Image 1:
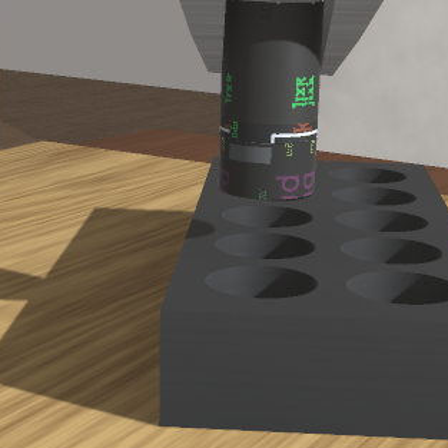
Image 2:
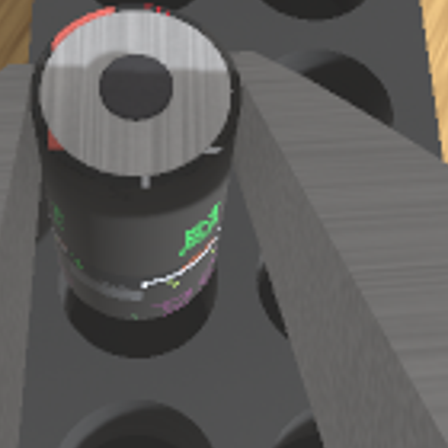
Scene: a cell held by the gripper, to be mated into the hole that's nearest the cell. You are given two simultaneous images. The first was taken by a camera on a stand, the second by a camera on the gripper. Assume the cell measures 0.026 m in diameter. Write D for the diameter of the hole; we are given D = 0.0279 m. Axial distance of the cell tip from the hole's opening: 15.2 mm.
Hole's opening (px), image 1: [264, 245]
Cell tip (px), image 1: [266, 190]
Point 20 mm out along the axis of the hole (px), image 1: [267, 173]
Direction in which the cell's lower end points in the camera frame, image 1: [-0.03, 0.94, 0.34]
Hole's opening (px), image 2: [138, 279]
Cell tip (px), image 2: [137, 243]
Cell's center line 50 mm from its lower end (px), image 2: [136, 89]
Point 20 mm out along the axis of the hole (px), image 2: [138, 236]
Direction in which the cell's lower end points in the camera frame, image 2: [-0.04, 0.50, 0.87]
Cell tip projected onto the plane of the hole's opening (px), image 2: [137, 276]
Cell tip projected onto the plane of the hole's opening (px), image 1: [263, 244]
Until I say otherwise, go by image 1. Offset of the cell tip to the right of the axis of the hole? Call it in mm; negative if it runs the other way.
-0.3
